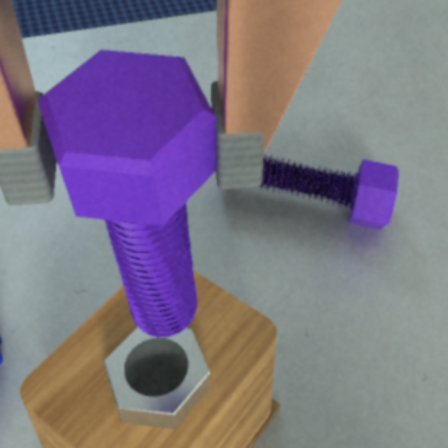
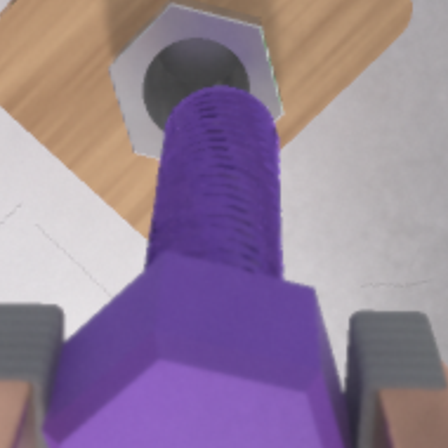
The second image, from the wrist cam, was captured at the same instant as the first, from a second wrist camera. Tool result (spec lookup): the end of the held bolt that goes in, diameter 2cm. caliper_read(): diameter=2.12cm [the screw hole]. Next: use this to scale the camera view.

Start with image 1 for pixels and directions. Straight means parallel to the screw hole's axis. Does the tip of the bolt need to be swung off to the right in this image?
No.
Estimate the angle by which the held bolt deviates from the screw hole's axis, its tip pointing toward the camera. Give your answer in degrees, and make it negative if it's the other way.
-8
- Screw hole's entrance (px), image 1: [156, 366]
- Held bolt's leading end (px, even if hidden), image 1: [164, 307]
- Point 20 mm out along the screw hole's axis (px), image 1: [151, 333]
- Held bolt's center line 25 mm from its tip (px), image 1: [156, 267]
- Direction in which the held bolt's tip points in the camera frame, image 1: [-0.01, 0.63, 0.78]
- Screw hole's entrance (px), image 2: [196, 91]
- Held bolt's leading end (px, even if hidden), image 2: [221, 137]
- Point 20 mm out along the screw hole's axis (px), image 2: [194, 116]
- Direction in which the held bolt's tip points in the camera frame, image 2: [0.02, -0.46, 0.89]
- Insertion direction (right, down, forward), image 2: [0.00, -0.32, 0.95]
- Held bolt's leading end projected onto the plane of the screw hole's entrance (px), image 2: [221, 92]
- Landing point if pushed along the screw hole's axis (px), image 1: [171, 364]
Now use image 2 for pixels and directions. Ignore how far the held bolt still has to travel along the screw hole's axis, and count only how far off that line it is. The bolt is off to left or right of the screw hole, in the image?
Right
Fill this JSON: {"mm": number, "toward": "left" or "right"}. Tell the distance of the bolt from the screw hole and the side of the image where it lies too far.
{"mm": 4.9, "toward": "right"}
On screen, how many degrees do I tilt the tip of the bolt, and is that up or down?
8°, down
